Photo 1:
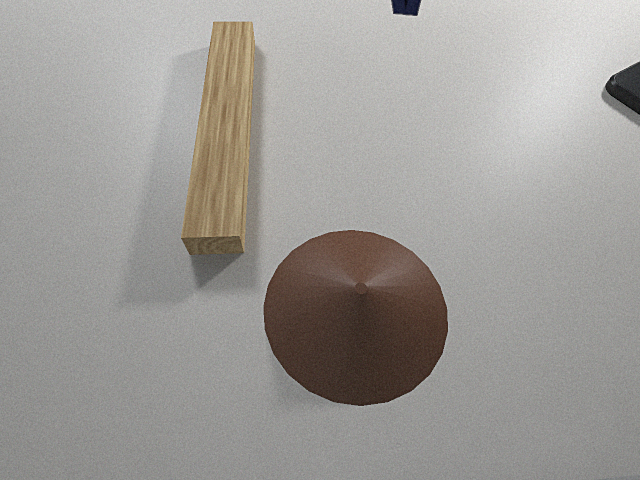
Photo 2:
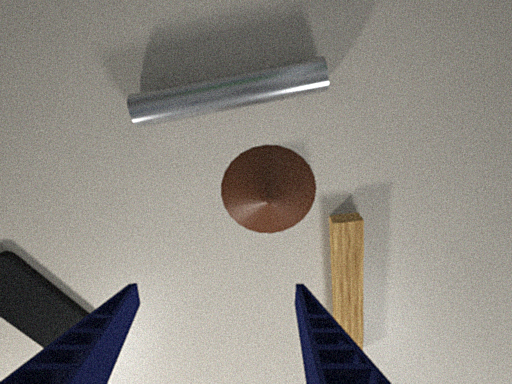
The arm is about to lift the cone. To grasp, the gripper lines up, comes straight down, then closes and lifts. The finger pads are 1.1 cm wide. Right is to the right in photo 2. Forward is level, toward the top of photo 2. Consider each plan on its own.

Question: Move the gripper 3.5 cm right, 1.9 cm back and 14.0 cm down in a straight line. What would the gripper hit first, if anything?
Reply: The cone

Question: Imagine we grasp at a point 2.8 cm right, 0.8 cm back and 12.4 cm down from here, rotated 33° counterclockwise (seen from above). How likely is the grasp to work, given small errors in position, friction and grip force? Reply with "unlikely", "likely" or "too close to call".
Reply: unlikely

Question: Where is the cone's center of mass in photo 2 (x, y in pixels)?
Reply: (268, 194)

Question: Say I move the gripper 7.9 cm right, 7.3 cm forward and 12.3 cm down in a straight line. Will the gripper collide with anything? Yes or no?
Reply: Yes

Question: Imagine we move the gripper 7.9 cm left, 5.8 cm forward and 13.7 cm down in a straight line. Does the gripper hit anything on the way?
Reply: Yes
